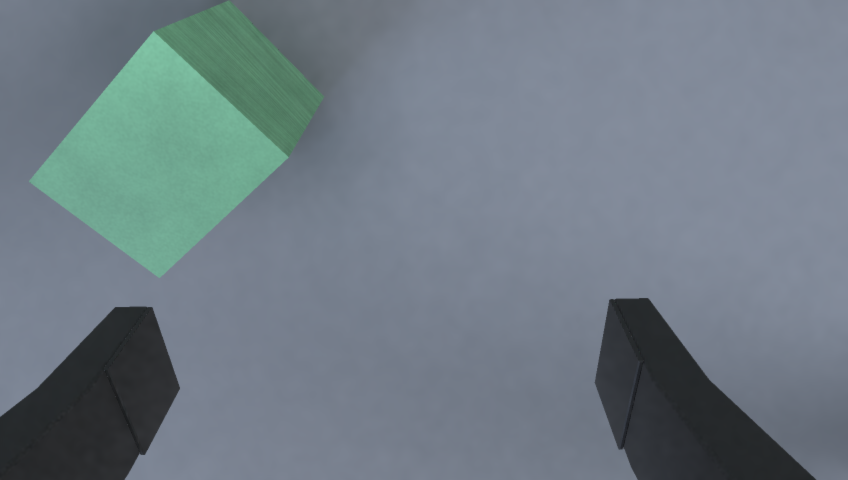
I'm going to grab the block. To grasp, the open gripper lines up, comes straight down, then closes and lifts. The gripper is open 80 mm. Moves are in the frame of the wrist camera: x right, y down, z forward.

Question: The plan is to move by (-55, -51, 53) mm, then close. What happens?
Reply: It's held firmly, and lifts cleanly.

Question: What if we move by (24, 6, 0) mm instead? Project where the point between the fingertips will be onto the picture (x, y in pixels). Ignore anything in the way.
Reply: (513, 377)

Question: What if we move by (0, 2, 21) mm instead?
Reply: (389, 335)

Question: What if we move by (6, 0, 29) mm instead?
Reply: (418, 322)

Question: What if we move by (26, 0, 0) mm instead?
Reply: (521, 344)
